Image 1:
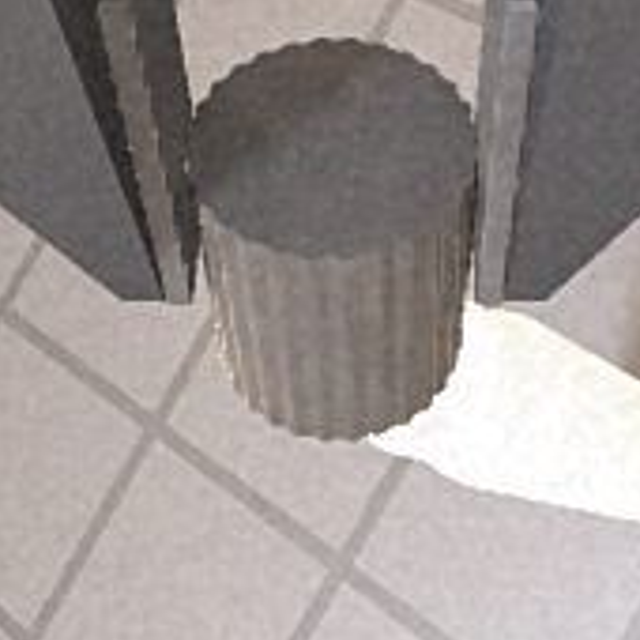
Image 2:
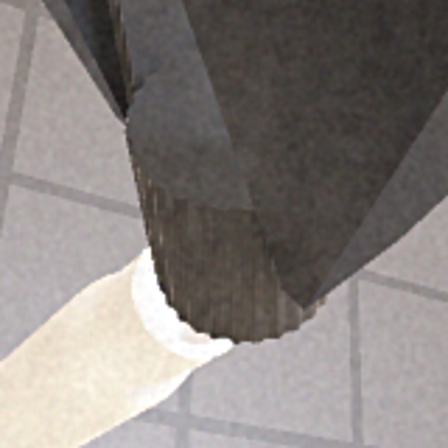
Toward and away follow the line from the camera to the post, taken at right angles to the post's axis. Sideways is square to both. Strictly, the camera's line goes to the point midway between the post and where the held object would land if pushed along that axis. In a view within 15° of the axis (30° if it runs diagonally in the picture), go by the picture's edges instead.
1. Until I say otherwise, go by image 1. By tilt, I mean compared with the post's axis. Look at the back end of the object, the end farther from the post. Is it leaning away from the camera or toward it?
Toward it
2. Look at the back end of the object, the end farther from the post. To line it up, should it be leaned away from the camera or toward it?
Away
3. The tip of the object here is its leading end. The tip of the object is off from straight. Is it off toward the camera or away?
away
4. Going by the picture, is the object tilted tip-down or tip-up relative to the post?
tip-down
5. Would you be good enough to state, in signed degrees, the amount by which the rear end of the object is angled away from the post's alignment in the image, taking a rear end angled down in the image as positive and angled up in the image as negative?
-30°
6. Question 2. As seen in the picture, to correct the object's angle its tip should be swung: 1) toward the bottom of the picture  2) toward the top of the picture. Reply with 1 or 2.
2
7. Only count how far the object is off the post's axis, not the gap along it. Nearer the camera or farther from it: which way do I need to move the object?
Nearer the camera.
